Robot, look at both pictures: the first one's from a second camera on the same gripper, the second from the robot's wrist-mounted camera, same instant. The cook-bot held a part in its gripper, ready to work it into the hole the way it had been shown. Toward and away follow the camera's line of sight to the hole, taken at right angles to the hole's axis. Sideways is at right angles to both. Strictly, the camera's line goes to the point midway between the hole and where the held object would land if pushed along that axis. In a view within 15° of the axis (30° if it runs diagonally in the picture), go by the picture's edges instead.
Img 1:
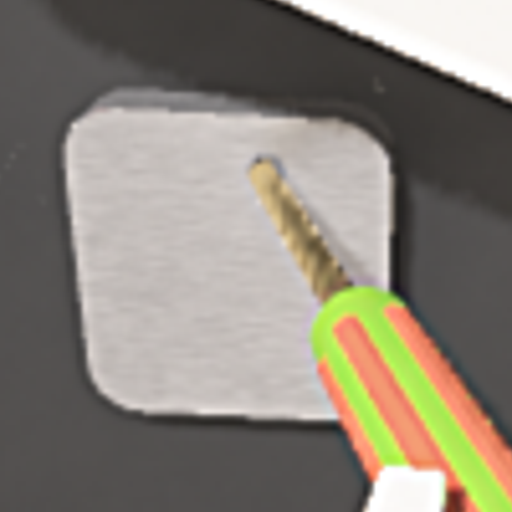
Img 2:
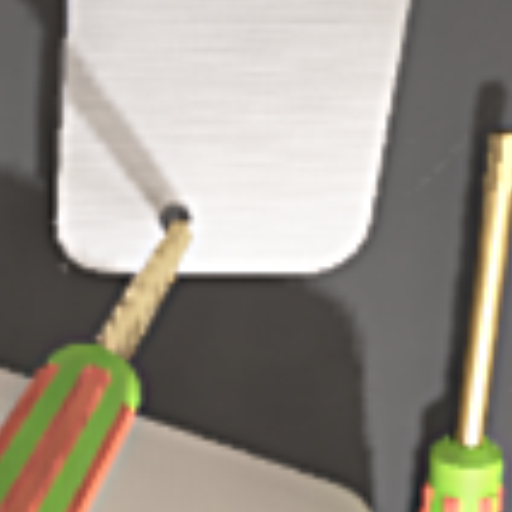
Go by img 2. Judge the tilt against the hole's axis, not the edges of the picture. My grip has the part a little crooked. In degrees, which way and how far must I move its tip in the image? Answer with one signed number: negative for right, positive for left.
17.9°
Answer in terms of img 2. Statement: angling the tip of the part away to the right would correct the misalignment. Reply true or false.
false
